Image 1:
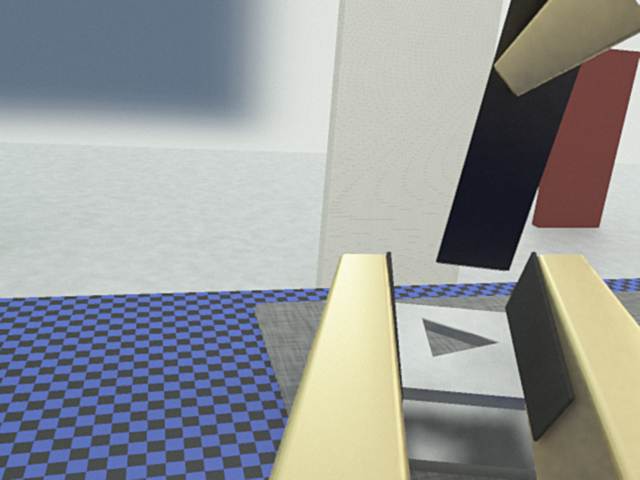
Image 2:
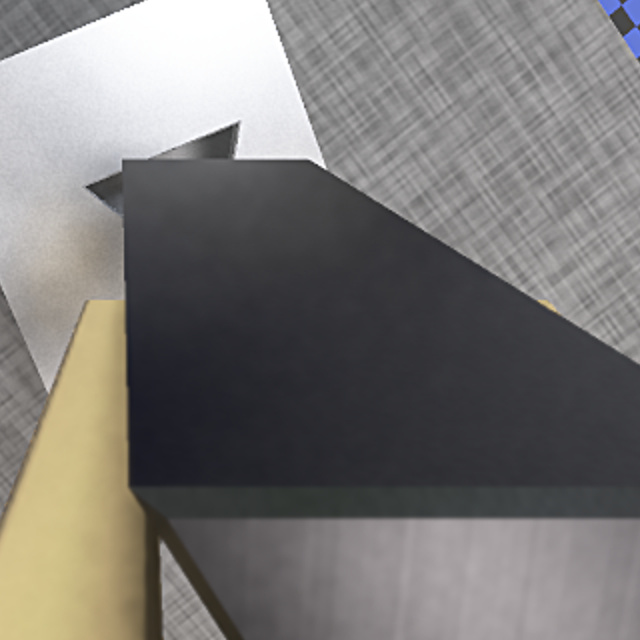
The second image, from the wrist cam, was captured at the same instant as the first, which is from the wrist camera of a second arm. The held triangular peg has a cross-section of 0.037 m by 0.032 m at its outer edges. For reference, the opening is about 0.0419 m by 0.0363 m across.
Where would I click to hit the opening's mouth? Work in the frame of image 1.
x=451, y=337

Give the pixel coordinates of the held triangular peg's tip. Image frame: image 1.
x=465, y=258

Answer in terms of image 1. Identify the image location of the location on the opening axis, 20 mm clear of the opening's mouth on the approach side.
x=457, y=301

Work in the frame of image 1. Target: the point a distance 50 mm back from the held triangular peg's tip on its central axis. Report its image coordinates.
x=495, y=160

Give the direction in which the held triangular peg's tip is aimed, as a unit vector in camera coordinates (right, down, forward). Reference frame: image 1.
[-0.17, 0.90, 0.41]

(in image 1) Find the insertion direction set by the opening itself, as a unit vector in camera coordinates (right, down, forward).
[-0.08, 0.95, 0.31]

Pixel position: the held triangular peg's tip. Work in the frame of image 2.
x=212, y=210

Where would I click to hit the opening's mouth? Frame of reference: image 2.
x=179, y=199

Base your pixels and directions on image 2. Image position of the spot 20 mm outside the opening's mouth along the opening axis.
x=190, y=203

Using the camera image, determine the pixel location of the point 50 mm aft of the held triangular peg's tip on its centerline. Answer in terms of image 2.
x=249, y=276

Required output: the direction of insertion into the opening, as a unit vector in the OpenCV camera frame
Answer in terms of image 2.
[-0.06, -0.14, 0.99]

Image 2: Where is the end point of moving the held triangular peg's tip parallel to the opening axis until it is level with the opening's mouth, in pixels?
x=184, y=199

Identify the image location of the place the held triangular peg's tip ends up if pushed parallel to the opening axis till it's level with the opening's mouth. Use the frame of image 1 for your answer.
x=452, y=337

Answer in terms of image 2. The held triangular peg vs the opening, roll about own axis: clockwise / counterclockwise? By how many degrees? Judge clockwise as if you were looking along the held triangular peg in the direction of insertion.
Clockwise, 22°

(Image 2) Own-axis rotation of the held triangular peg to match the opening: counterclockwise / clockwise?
Counterclockwise

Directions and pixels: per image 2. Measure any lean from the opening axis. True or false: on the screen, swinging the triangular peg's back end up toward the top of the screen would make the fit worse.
False

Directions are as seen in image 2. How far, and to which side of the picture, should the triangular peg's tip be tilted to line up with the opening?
3° to the left

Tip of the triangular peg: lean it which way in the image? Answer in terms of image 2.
Left

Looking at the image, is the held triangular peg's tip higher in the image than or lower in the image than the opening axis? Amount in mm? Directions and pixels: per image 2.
0 mm

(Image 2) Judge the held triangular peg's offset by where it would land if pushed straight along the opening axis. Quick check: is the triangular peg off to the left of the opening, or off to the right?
It's off to the right.

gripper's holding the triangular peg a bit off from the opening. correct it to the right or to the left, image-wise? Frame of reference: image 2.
to the left

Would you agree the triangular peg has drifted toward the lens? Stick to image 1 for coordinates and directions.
No

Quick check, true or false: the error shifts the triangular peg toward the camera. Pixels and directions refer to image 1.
False

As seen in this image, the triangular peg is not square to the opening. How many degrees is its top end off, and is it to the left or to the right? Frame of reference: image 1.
7 degrees, to the right

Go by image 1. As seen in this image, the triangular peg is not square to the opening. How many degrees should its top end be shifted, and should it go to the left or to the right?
7 degrees, to the left

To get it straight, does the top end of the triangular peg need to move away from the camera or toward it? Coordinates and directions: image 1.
Away
